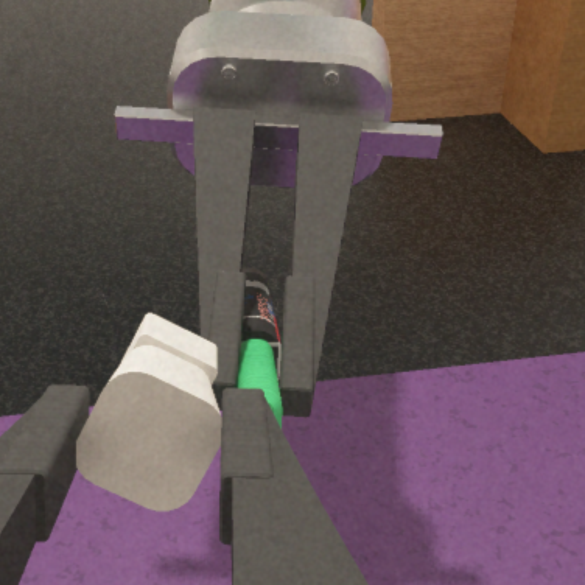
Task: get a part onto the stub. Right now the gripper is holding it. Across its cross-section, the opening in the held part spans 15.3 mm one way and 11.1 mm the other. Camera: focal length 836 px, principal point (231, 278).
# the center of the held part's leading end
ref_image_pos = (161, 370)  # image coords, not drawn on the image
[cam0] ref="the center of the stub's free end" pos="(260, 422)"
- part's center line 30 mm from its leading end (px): (152, 422)
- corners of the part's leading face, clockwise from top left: (147, 310), (219, 345), (175, 427), (105, 393)
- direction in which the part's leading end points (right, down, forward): [-0.02, -0.23, 0.97]
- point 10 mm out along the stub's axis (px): (261, 439)
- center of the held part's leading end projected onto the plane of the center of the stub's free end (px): (162, 365)
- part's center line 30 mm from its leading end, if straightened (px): (149, 418)
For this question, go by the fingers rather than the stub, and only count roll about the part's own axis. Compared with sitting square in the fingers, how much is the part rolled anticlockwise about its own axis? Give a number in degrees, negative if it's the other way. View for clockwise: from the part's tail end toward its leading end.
-27
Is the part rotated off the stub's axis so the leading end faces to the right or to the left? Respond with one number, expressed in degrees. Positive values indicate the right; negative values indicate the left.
-1
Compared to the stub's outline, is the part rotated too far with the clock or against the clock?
with
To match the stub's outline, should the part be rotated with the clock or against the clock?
against
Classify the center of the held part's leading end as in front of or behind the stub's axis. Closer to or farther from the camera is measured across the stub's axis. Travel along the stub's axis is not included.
in front
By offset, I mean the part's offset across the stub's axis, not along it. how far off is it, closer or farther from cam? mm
closer, 12.7 mm
